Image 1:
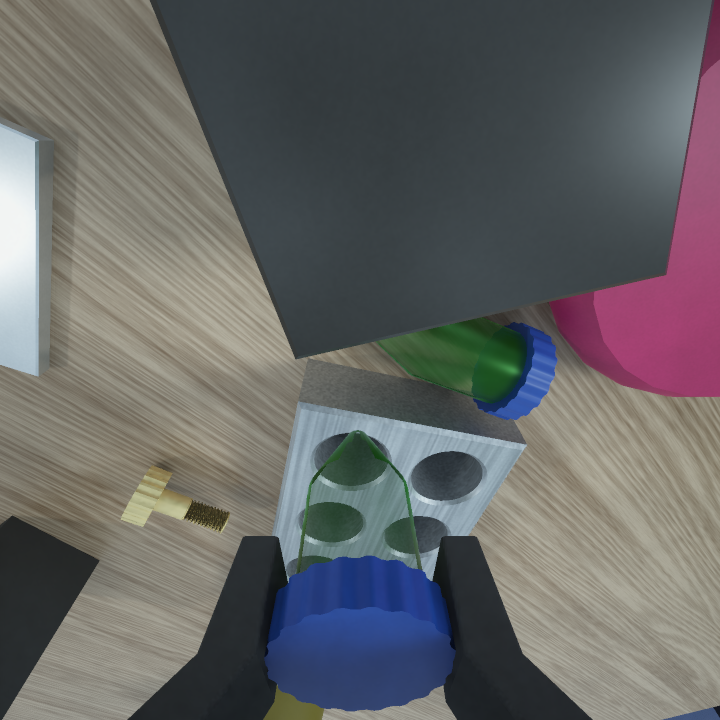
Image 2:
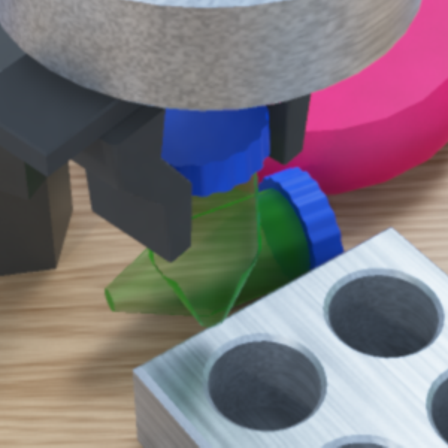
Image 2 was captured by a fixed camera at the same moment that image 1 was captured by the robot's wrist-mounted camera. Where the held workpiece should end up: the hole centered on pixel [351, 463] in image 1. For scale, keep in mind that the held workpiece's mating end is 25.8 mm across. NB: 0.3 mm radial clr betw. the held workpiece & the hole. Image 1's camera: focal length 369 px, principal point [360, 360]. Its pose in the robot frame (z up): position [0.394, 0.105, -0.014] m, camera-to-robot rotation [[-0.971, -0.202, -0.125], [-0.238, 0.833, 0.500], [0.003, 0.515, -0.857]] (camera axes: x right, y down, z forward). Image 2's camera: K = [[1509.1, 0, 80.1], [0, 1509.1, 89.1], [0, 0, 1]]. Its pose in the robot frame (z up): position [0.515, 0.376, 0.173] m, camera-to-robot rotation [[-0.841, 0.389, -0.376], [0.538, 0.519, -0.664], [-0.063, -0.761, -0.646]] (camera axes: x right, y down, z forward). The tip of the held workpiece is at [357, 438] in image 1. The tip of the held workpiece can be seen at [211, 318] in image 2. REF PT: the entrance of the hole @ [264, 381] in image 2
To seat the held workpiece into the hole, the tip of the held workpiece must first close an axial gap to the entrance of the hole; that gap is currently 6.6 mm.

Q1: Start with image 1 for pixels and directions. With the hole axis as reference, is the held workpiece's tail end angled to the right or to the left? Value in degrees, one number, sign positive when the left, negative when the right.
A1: -0.6

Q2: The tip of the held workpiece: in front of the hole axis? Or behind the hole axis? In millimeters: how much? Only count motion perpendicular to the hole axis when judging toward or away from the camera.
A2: In front, 18.0 mm

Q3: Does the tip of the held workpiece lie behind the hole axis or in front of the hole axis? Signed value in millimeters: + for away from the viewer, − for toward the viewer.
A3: -18.0

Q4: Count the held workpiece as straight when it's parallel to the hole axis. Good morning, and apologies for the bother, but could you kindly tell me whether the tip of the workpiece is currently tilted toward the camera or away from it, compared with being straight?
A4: Away

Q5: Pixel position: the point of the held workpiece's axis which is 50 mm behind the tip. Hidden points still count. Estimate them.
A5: [359, 603]

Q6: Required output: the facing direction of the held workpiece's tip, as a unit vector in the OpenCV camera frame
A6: [-0.01, -0.44, 0.90]

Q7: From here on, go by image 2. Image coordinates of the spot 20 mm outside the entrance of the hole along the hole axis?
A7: [265, 324]

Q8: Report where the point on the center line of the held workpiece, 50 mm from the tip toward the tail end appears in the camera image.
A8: [195, 154]

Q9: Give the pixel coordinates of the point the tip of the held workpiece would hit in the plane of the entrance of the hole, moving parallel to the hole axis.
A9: [211, 336]

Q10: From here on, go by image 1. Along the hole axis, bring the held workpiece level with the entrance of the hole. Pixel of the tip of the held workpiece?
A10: [357, 424]

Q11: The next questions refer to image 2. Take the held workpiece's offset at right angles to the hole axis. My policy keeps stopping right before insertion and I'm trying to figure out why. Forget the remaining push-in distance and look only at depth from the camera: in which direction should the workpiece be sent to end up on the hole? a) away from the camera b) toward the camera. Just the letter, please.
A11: b

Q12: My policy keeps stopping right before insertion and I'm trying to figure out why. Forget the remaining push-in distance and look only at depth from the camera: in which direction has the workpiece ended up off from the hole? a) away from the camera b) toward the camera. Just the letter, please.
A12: a
